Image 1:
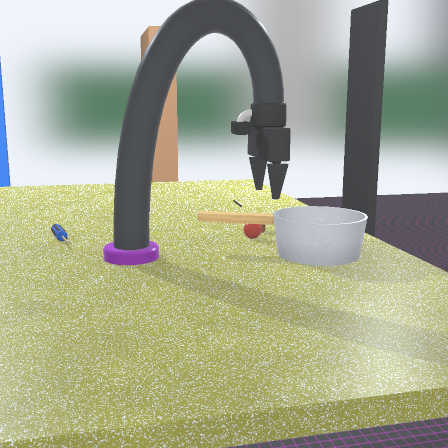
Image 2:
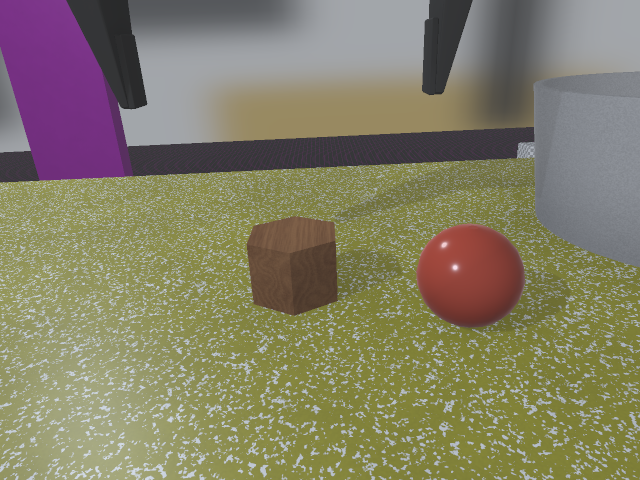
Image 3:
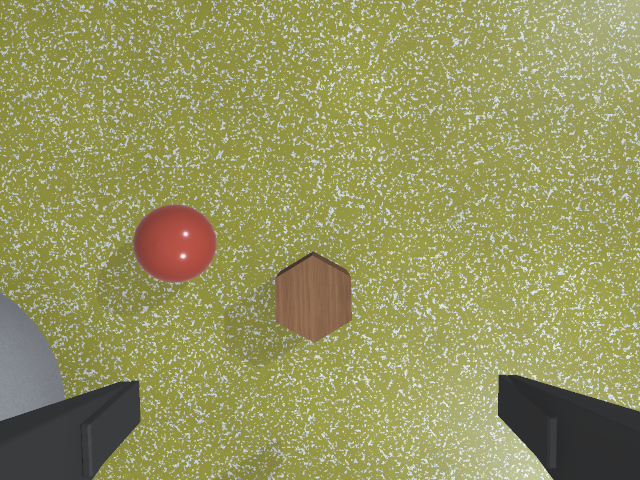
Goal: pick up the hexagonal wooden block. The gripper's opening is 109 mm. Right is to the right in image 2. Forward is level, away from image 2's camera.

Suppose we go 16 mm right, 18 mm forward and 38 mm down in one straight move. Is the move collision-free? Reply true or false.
true
